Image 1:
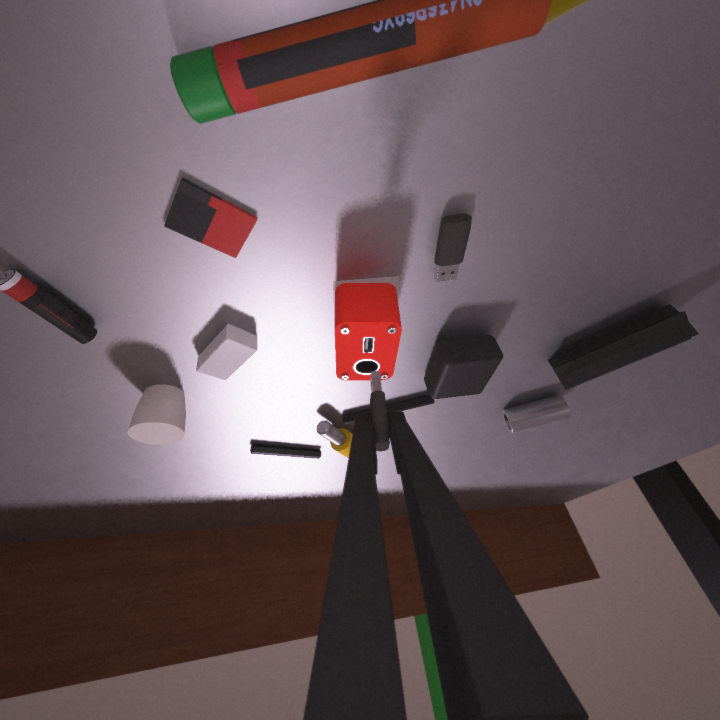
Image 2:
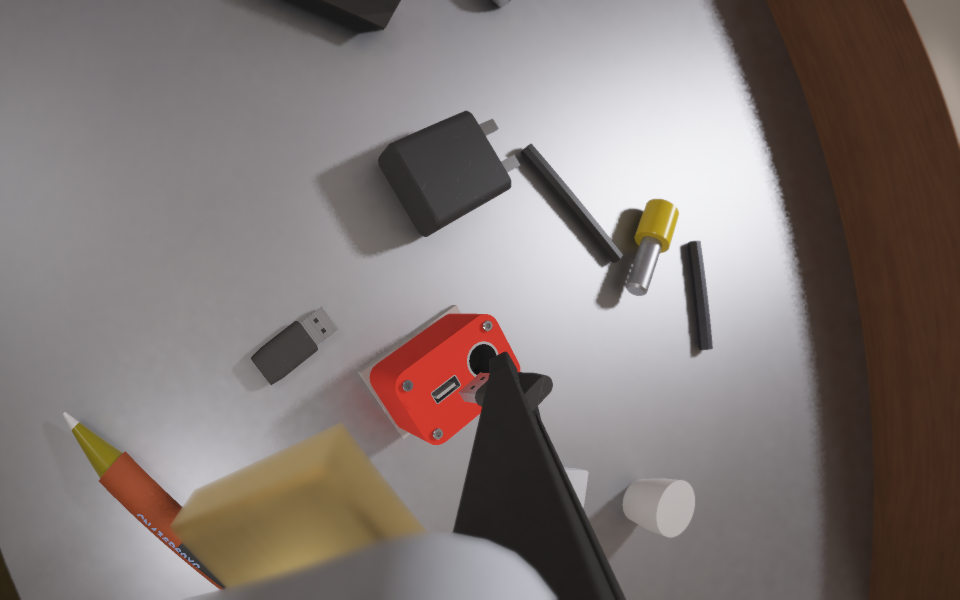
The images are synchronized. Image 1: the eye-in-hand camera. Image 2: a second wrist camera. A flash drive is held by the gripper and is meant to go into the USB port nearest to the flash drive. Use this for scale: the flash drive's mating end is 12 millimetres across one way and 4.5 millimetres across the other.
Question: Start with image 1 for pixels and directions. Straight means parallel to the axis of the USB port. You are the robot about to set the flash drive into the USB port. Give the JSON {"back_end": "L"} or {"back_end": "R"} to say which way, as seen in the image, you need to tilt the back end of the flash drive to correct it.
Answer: {"back_end": "L"}
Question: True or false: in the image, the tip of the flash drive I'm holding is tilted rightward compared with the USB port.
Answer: False
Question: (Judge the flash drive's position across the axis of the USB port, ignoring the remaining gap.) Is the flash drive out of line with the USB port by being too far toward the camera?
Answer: No
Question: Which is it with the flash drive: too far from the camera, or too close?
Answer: Too far from the camera, 2.7 mm.
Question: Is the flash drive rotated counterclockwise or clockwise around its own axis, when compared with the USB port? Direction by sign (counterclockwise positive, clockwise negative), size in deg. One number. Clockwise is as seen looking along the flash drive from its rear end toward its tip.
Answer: 2.0
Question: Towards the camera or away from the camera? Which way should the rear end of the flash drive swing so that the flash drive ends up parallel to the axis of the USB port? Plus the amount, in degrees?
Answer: Towards, 4.3°
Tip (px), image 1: [375, 376]
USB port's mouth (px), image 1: [368, 345]
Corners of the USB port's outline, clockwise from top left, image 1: [364, 337], [373, 337], [372, 352], [363, 352]
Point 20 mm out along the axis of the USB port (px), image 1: [370, 375]
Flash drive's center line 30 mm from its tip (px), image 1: [380, 431]
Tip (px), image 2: [472, 386]
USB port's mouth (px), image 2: [446, 389]
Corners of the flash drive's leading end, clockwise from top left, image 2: [457, 392], [480, 372], [485, 381], [464, 401]
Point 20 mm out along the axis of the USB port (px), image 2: [471, 396]
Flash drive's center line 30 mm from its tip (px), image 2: [523, 391]
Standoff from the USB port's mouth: 19.3 mm
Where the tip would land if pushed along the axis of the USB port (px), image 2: [447, 380]
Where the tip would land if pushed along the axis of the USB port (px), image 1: [372, 347]
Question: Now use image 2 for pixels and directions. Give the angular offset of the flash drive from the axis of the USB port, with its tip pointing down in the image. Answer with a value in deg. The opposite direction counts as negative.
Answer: 4.5
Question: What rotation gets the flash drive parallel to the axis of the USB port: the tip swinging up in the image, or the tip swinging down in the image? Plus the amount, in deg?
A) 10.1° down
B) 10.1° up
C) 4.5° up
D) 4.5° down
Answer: C
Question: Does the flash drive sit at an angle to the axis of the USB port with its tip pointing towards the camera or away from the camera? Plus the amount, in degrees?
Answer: Towards, 1.0°
